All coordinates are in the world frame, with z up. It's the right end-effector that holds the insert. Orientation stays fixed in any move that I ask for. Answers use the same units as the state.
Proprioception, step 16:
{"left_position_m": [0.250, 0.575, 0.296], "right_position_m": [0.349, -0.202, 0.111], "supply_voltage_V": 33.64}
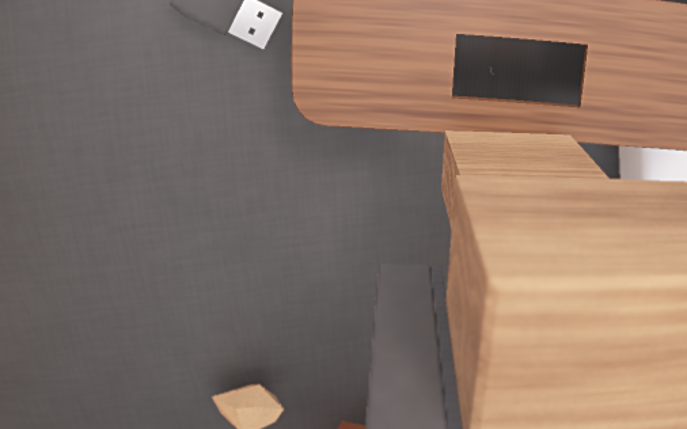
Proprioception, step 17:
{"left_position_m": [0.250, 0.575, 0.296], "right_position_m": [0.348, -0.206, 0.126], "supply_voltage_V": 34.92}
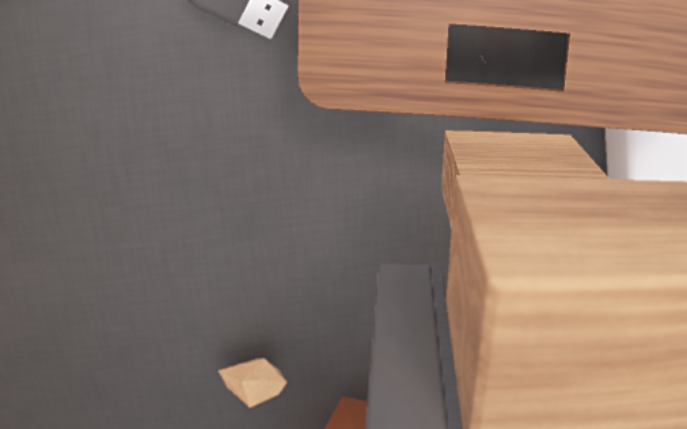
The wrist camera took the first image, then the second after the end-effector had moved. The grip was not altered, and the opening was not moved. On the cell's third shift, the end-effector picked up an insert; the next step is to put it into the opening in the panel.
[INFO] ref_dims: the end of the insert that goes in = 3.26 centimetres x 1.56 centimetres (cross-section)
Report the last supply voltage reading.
34.92 V
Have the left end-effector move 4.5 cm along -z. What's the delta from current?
[0.000, 0.000, -0.045]
